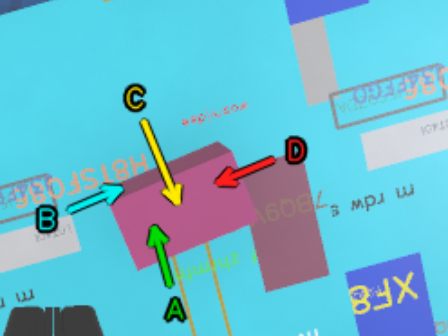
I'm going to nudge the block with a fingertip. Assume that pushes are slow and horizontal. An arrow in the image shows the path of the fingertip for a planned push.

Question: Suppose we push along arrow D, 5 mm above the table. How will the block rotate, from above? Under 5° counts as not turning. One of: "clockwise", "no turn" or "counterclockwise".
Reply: no turn
